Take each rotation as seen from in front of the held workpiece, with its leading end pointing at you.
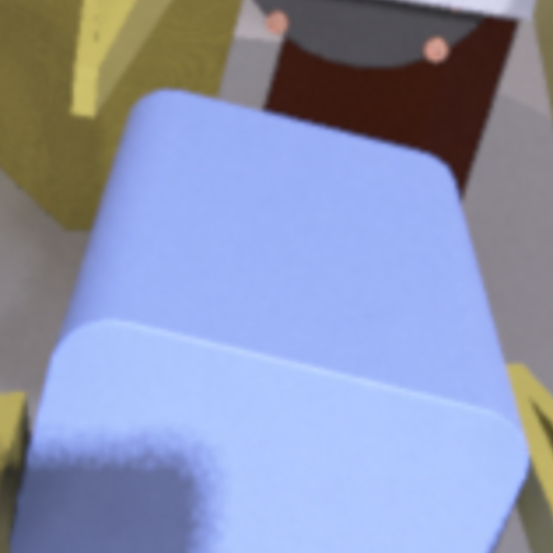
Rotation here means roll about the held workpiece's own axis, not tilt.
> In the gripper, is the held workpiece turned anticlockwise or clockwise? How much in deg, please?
18° anticlockwise
